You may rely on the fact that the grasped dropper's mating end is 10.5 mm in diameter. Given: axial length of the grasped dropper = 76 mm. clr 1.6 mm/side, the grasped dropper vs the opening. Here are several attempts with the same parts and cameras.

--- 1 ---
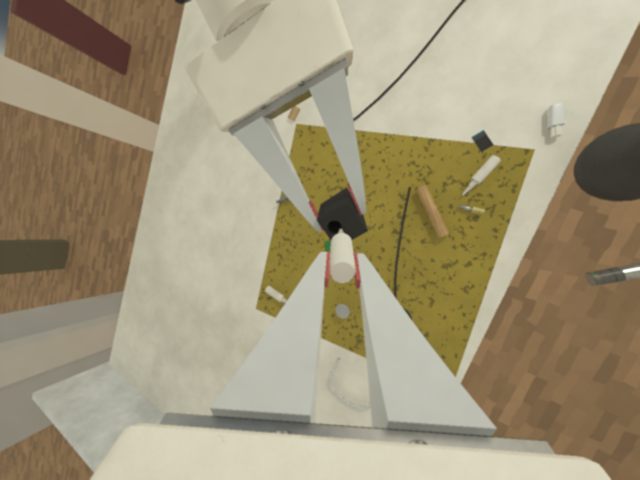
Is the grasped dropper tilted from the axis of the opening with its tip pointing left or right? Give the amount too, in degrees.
0°
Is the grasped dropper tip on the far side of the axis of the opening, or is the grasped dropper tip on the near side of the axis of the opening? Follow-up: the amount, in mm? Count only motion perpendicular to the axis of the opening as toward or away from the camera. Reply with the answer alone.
2 mm to the far side
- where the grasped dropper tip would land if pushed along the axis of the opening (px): (340, 229)
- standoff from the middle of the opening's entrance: 1 mm

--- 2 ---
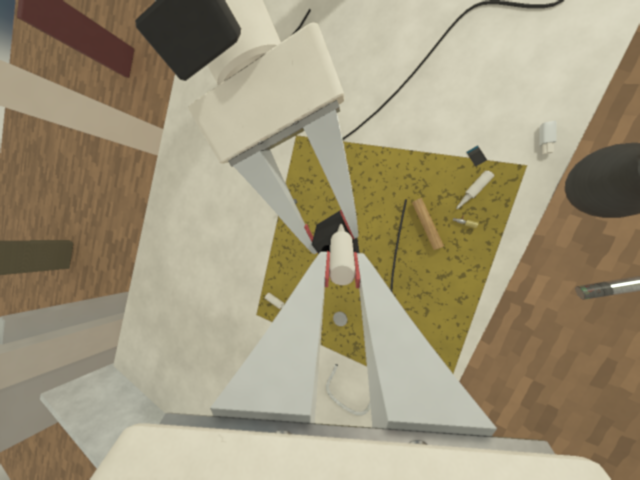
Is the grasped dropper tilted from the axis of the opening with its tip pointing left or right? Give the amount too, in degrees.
1° left
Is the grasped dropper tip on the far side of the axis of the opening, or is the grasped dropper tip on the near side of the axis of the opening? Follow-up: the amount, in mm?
28 mm to the near side
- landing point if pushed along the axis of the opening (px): (341, 224)
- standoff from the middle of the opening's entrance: 2 mm

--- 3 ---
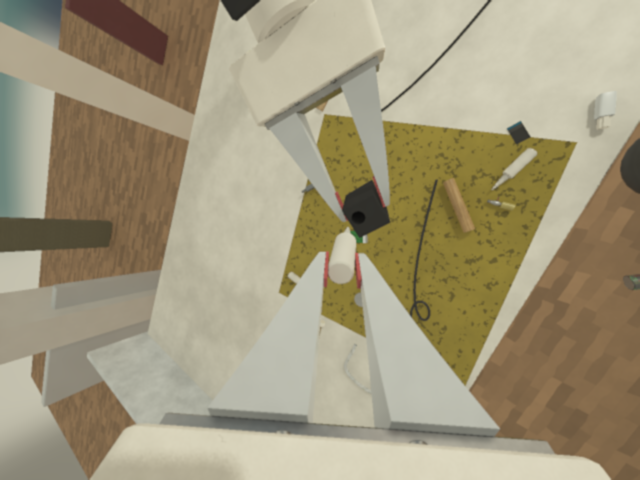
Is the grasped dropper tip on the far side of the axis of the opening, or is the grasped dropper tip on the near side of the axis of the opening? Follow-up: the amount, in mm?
3 mm to the far side
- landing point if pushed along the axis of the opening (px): (349, 219)
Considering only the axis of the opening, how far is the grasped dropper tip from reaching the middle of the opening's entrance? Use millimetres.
Unclear at this size: roughly 15 to 39 mm. A closer look would help.

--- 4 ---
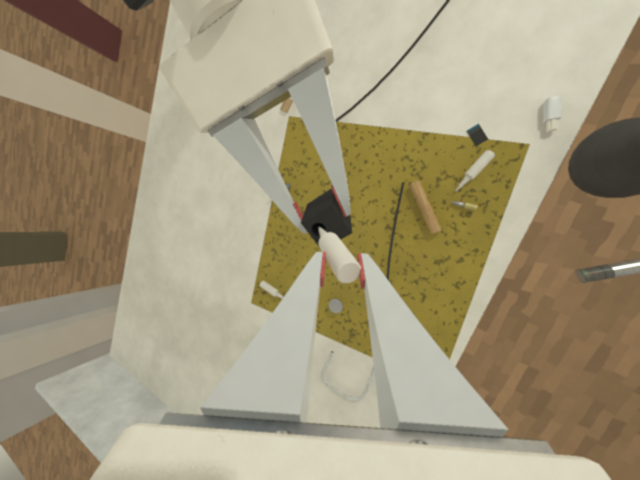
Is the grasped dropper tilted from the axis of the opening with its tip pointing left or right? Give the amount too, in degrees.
17° left
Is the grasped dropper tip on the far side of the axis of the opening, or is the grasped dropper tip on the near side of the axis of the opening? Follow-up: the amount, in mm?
2 mm to the near side
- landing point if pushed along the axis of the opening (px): (319, 228)
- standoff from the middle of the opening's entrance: 0 mm

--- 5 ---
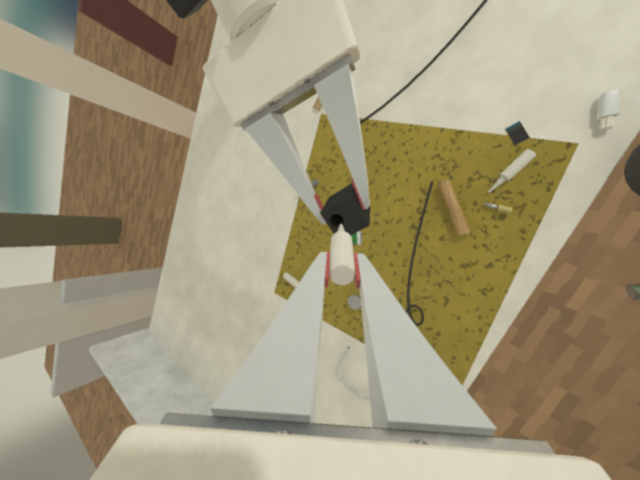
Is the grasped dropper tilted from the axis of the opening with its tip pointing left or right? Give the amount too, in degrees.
7° left
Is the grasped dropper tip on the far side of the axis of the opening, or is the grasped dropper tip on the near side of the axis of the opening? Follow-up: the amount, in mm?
2 mm to the near side
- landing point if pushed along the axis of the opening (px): (342, 220)
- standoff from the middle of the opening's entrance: 10 mm

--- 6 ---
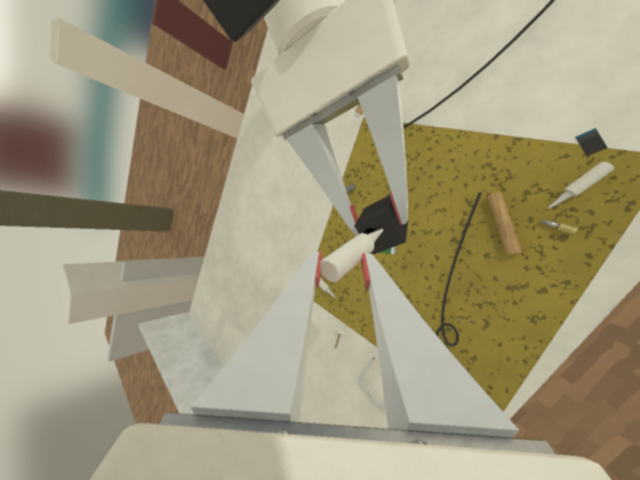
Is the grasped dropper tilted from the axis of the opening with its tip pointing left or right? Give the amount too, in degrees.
17° right
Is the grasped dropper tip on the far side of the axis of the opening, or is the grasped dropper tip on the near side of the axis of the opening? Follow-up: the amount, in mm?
11 mm to the near side
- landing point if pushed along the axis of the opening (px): (382, 227)
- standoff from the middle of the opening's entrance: 7 mm

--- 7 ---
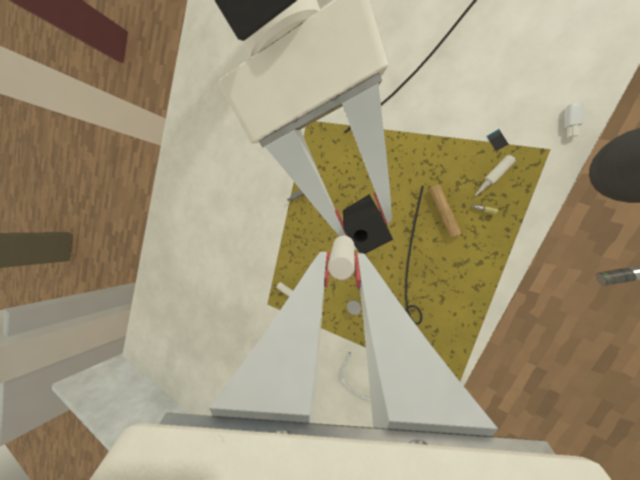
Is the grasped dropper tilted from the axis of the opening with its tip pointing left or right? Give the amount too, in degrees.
2° right
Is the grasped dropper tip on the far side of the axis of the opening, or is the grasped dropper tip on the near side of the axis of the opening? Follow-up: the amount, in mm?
5 mm to the near side
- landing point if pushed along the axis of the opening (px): (344, 233)
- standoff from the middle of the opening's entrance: 5 mm

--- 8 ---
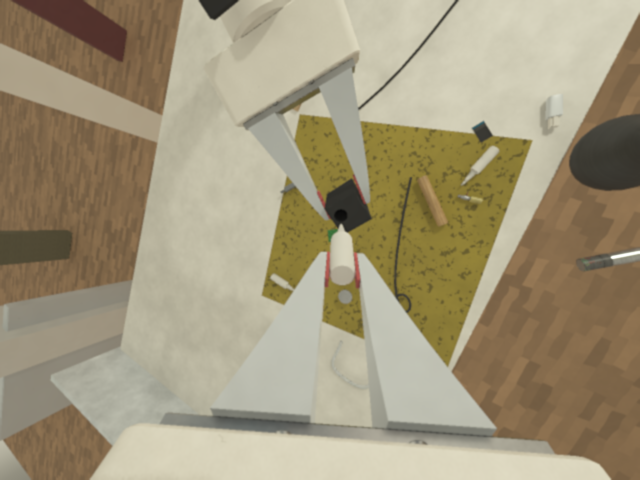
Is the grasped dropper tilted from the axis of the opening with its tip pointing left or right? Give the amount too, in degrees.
0°
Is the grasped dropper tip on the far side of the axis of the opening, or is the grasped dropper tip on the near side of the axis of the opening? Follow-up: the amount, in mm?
0 mm
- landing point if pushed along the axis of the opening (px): (340, 215)
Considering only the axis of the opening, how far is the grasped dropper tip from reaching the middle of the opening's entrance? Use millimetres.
Unclear at this size: roughly 19 to 43 mm. A closer look would help.
